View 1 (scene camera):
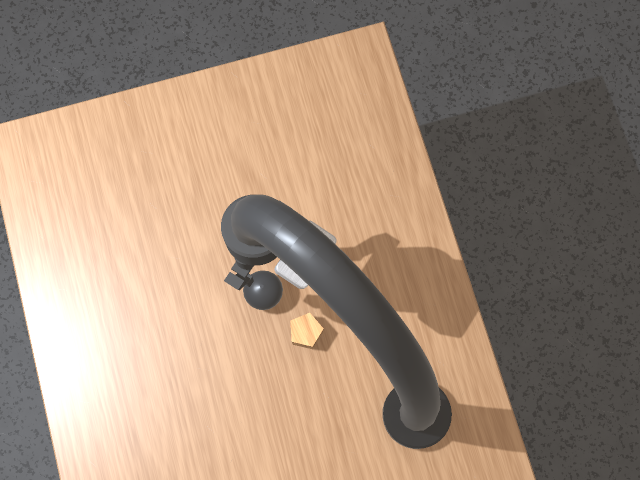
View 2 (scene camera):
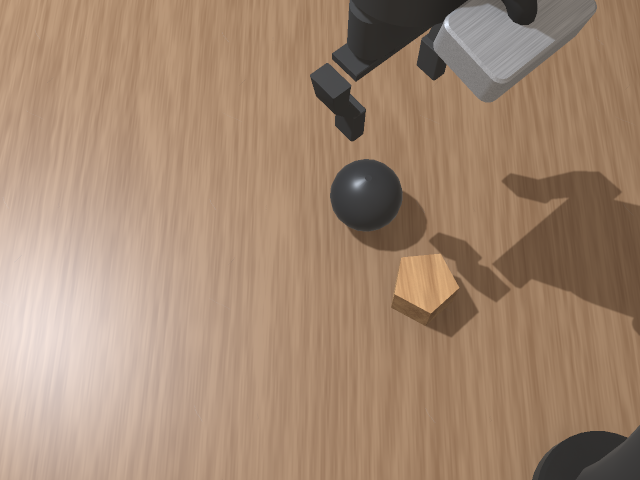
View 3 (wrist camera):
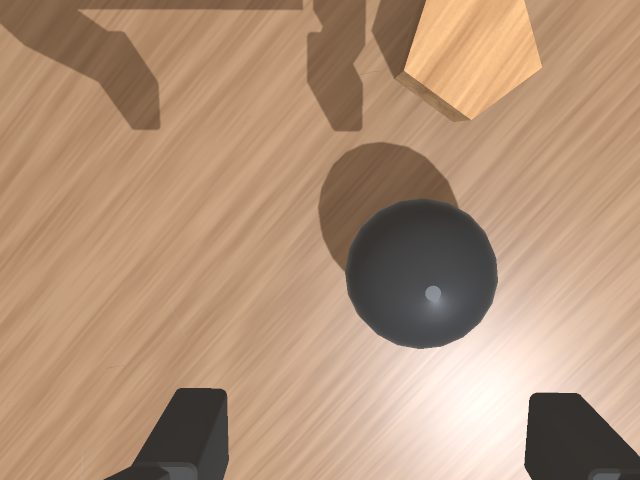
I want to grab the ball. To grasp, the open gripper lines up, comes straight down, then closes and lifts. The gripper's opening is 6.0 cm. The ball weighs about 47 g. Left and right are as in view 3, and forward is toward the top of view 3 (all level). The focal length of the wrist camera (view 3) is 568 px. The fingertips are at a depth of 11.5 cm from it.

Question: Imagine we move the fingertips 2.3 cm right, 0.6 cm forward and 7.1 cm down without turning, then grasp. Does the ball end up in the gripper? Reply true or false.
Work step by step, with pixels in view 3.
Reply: Open fingertips: [337, 300] and [523, 302]
Their height above the table: 4.8 cm
Way in: clear.
The fingers overlap it by 0.5 cm from their tips.
They meet a corner or a slope.
That's too steep for friction to hold.
Answer: false

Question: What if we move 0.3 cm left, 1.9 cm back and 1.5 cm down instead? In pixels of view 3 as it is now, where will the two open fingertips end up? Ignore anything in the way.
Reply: [227, 470] and [484, 473]

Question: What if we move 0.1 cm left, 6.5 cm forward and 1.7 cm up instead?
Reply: [191, 87] and [589, 89]

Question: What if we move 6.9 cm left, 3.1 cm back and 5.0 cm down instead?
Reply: [32, 435] and [231, 438]

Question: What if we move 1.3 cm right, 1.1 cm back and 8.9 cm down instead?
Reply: [309, 331] and [477, 332]

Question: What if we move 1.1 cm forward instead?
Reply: [226, 378] and [529, 381]

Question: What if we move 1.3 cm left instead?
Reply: [165, 426] and [461, 430]
